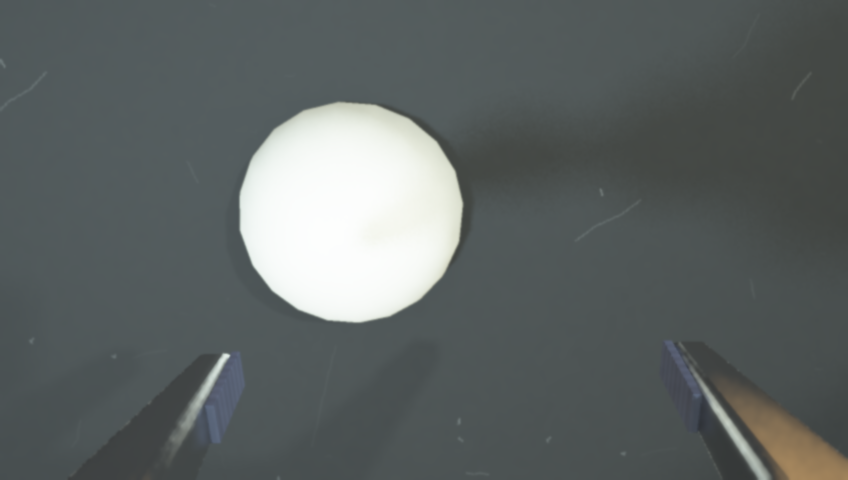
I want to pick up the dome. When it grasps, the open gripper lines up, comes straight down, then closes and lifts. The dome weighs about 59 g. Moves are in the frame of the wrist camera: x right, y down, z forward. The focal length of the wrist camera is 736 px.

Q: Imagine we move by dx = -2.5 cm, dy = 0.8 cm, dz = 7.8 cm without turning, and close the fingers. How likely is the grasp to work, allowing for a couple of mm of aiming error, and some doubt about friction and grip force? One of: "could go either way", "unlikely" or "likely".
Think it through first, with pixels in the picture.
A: Open fingertips: [223, 351] and [499, 344]
Their height above the table: 2.7 cm
Way in: clear.
Between the pads: nothing. They close 0.8 cm to the side of it.
Answer: unlikely

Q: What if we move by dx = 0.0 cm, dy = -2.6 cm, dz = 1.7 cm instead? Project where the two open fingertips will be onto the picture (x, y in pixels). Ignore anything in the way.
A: [260, 243] and [636, 231]

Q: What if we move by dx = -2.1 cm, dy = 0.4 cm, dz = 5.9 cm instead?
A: [222, 347] and [522, 339]

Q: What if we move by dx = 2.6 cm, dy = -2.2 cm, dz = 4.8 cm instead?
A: [378, 259] and [697, 249]

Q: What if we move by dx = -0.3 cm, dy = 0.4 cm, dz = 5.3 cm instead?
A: [279, 348] and [589, 339]

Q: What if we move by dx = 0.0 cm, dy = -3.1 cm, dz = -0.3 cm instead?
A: [238, 218] and [665, 205]
